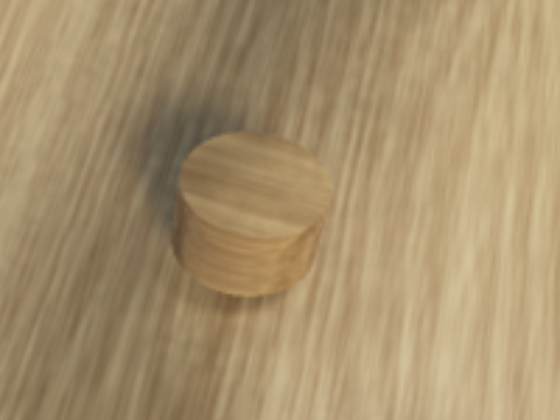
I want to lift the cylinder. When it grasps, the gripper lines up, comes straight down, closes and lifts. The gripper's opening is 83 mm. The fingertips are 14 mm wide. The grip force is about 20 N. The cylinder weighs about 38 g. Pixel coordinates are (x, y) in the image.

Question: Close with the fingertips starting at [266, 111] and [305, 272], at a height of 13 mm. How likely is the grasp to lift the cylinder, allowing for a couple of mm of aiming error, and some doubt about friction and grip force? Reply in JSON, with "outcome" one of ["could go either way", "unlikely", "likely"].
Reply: {"outcome": "could go either way"}
